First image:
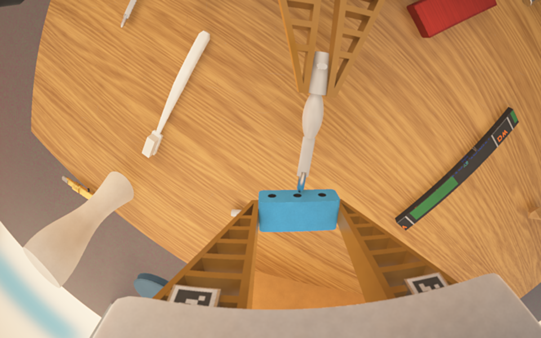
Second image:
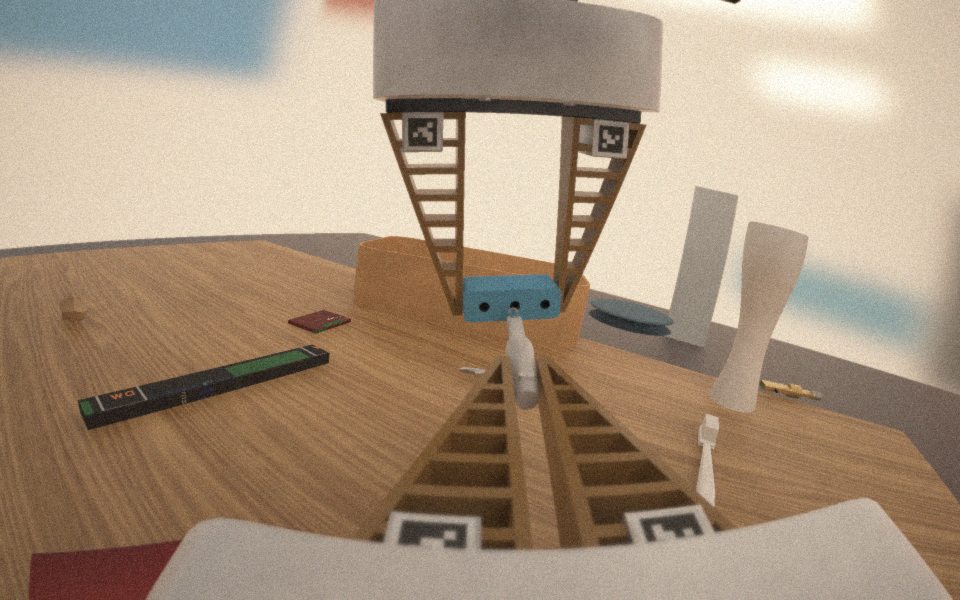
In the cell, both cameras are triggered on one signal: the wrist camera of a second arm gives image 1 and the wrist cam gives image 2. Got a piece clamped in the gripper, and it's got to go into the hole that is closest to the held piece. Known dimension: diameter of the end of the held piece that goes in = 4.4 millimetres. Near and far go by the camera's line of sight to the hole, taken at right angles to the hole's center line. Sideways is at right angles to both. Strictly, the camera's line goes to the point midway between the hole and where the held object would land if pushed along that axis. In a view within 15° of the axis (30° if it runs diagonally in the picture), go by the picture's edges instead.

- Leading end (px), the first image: [299, 191]
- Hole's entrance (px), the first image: [297, 195]
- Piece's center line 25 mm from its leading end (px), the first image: [306, 151]
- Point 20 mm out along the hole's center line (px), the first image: [298, 162]
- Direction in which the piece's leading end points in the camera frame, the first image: [-0.11, 0.91, 0.39]
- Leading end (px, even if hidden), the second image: [512, 310]
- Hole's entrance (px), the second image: [515, 305]
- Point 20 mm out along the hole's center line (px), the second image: [523, 324]
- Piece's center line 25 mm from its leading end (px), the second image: [516, 331]
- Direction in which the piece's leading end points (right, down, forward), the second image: [0.02, -0.32, 0.95]
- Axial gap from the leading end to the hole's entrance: 1.6 mm
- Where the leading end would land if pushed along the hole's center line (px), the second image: [512, 308]
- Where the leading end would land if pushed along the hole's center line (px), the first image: [299, 194]

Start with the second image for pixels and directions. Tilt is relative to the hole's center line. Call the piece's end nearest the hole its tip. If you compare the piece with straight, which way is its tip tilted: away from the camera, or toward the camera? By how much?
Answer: Away from the camera, 6 degrees

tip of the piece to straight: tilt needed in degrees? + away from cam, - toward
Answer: -6°

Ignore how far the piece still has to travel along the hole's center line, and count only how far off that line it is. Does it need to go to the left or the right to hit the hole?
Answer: right

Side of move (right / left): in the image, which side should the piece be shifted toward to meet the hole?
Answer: Right

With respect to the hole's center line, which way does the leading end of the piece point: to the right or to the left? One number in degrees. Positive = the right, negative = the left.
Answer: 5

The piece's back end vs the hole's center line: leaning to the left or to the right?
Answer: Left

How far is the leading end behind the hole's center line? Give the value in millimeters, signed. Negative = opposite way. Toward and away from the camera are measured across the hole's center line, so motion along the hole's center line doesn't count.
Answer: 0.7
